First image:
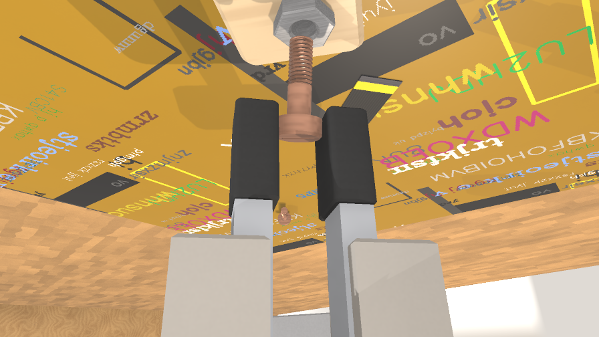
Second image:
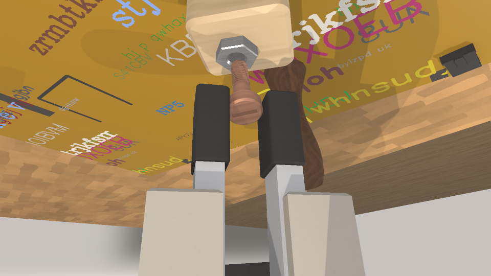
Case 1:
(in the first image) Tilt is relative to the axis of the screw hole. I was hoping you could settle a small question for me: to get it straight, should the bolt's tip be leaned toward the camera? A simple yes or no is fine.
No

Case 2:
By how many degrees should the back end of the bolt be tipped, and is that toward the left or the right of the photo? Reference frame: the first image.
4.2°, toward the right.

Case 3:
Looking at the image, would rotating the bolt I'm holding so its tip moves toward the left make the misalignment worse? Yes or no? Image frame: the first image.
No

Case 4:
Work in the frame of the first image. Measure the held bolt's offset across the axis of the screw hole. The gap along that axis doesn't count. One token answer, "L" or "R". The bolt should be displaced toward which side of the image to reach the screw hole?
R

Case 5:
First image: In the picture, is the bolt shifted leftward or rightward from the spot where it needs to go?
It's shifted leftward.

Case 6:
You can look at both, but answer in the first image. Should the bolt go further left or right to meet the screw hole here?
right
